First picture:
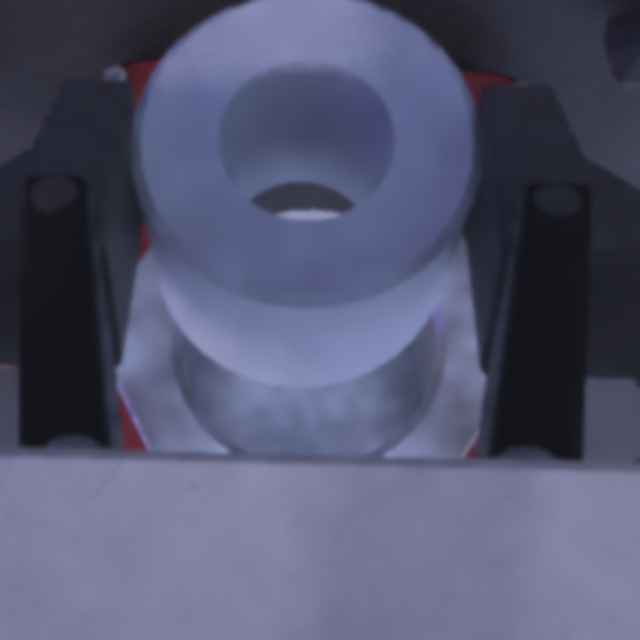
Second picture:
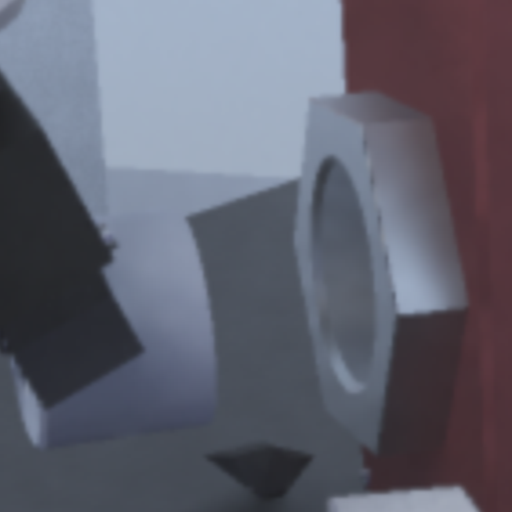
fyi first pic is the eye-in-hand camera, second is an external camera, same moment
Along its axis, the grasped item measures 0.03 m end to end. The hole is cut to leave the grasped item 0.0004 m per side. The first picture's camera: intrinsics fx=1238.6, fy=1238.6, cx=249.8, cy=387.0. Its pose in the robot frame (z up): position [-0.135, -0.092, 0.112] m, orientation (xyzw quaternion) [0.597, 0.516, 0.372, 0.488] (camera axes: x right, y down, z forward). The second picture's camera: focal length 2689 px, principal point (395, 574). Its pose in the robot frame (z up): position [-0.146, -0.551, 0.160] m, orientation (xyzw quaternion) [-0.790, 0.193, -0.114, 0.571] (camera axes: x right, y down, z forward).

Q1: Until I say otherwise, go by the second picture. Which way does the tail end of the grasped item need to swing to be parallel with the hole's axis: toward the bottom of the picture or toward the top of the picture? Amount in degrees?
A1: 2.0° up

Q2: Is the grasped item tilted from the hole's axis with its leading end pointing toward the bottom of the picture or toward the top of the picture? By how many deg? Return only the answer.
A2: 2.0° up

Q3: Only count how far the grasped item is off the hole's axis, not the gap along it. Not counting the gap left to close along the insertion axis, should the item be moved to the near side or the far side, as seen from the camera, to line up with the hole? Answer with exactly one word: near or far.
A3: far

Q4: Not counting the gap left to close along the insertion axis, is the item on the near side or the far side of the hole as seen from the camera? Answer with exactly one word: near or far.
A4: near
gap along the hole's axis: 28.3 mm
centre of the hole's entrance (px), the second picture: (341, 275)
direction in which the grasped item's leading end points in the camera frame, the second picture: [0.96, -0.16, 0.23]
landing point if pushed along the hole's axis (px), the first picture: (299, 313)
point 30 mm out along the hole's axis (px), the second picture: (177, 292)

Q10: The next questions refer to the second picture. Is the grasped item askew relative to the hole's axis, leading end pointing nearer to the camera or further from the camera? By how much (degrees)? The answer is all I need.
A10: 1.3° nearer
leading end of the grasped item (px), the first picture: (300, 247)
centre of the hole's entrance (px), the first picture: (308, 339)
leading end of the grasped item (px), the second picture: (190, 316)
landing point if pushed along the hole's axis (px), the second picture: (345, 299)
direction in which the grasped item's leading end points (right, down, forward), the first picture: [0.02, 0.29, 0.96]
